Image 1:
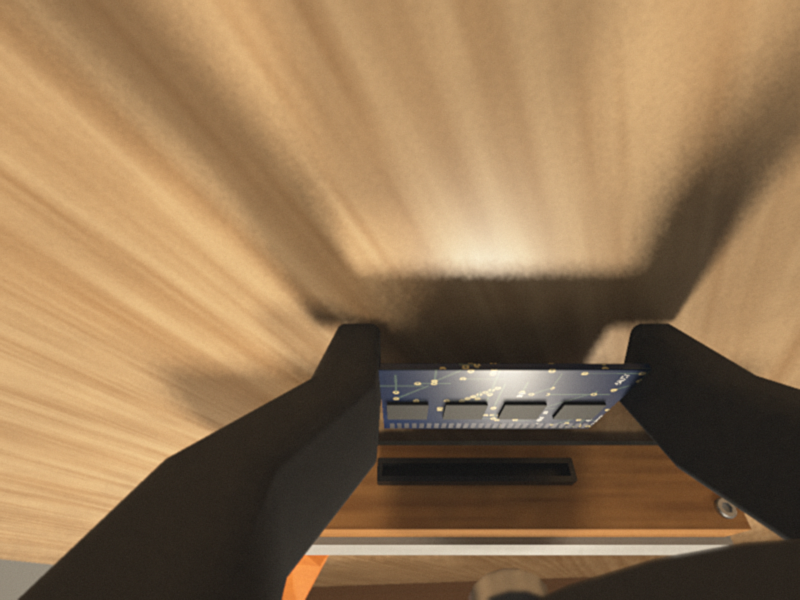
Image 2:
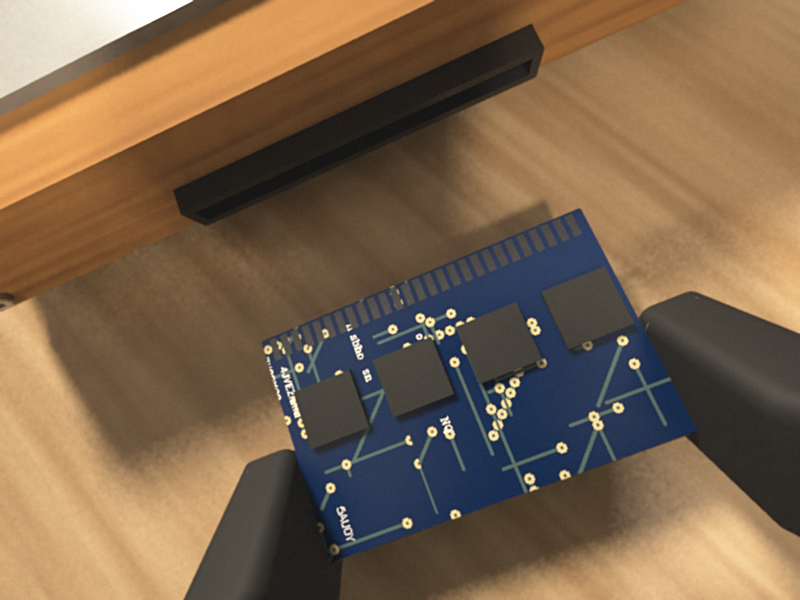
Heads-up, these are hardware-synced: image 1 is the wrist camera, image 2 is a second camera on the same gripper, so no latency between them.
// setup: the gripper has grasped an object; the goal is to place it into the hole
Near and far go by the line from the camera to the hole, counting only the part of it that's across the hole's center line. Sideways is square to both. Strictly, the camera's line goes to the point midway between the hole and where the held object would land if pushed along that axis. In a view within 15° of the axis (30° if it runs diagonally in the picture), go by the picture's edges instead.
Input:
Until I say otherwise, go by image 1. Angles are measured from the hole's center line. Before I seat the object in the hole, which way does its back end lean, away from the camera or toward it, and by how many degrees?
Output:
Toward the camera, by 2 degrees.

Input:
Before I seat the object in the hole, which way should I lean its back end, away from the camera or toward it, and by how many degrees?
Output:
Away from the camera, by 2 degrees.

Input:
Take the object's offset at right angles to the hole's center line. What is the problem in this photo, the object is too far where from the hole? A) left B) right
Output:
A

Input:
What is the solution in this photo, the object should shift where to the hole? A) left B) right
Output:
B

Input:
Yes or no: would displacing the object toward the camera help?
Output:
Yes
